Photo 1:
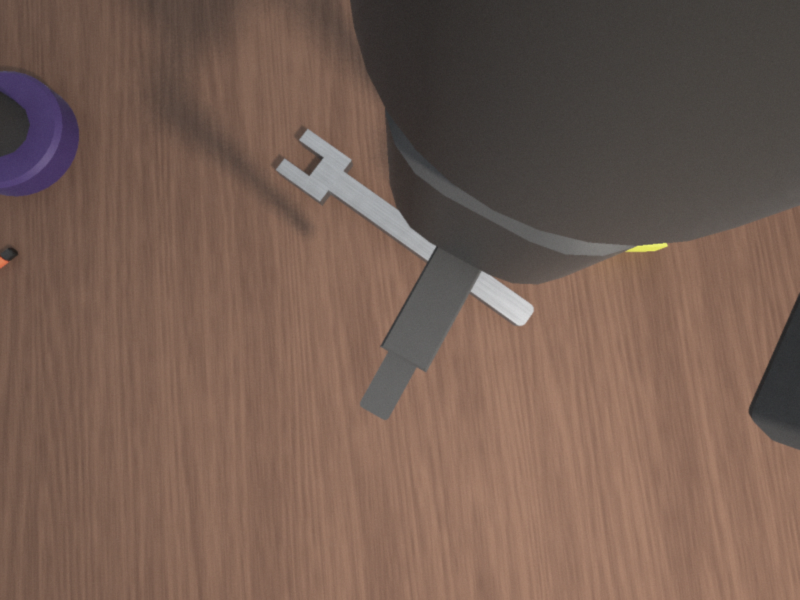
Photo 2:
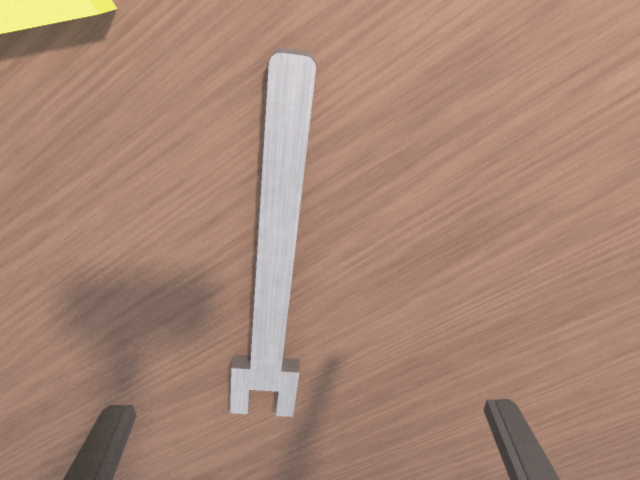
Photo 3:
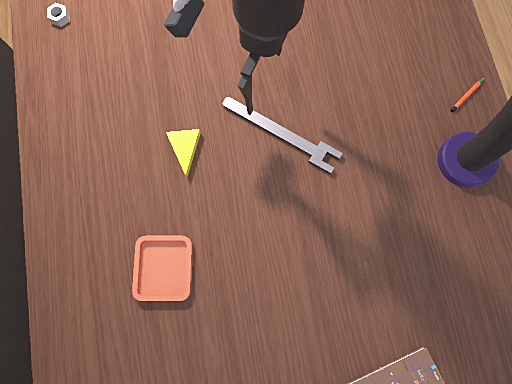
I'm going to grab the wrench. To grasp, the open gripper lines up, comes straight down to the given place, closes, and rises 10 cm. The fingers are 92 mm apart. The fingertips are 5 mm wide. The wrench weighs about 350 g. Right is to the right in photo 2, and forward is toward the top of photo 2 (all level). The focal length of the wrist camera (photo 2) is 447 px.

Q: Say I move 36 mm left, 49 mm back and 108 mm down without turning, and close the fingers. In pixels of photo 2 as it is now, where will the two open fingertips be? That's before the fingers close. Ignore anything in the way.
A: (154, 293) and (330, 291)

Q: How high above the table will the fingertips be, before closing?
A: 5 mm

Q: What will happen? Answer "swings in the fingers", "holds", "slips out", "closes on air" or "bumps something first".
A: holds
